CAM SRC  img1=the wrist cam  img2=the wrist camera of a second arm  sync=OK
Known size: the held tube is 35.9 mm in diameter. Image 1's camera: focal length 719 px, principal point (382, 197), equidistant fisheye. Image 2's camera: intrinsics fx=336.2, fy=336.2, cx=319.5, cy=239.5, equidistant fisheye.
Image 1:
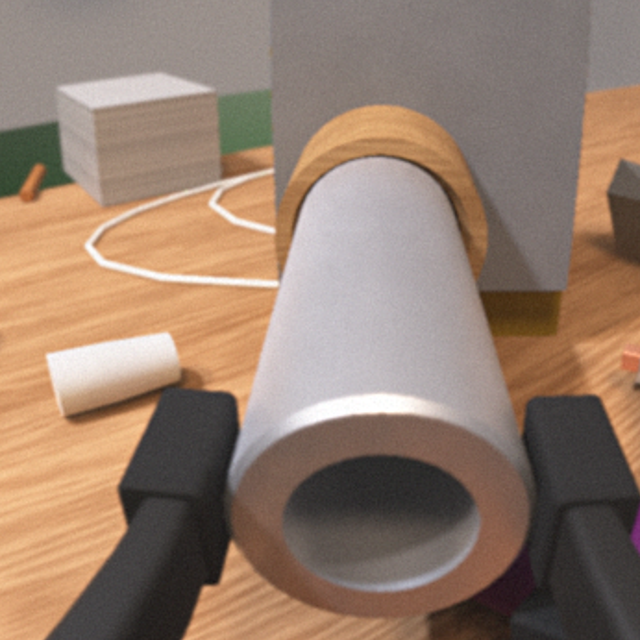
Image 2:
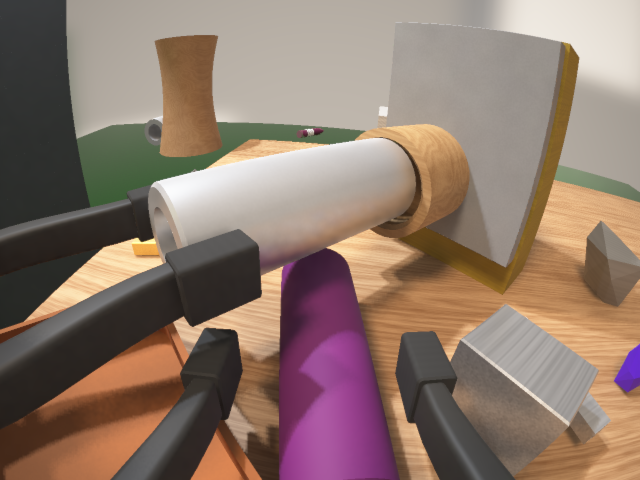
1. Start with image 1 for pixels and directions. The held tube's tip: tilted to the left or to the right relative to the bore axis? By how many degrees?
1.1 degrees left
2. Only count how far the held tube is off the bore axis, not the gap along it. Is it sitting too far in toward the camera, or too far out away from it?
Too far in toward the camera
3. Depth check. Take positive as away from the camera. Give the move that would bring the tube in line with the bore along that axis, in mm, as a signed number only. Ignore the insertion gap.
+2.5
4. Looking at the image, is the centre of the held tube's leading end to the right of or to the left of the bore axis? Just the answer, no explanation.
left
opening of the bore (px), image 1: (380, 242)
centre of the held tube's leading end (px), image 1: (377, 233)
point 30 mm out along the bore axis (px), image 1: (379, 301)
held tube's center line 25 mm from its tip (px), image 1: (377, 279)
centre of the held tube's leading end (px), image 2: (381, 178)
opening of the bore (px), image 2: (383, 184)
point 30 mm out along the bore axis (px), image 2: (333, 199)
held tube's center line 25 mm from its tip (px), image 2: (340, 190)
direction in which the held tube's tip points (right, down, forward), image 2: [0.74, -0.30, 0.60]
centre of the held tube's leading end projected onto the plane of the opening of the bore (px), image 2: (382, 178)
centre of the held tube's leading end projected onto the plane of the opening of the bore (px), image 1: (377, 231)
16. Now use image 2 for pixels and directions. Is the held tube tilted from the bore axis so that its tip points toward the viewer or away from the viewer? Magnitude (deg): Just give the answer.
1.2 degrees away
